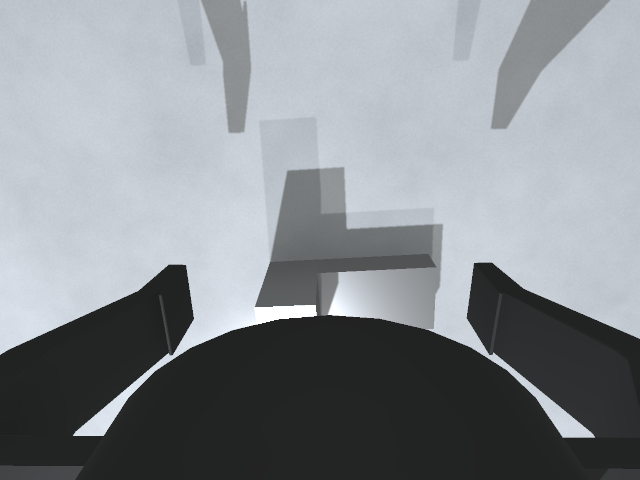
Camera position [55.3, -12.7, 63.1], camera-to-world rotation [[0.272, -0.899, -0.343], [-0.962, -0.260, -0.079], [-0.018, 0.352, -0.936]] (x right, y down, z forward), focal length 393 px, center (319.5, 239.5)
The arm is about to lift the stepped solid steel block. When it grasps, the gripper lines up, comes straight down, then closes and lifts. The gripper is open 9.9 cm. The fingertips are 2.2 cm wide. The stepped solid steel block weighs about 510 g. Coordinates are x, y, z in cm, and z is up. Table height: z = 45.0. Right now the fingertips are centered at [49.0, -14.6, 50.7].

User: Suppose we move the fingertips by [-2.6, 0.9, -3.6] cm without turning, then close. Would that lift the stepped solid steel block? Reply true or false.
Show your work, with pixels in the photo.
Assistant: Open fingertips: [187, 298] and [402, 297]
Their height above the table: 2.2 cm
Way in: clear.
The fingers overlap it by 2.3 cm from their tips.
Width at the pads: 2.5 cm
Once gripped, the pads press on it head-on.
Weight: about 510 g
Center of mass: [330, 303], 2.0 cm horizontally from the middle of where it's gripped
The pads can hold that.
Answer: true
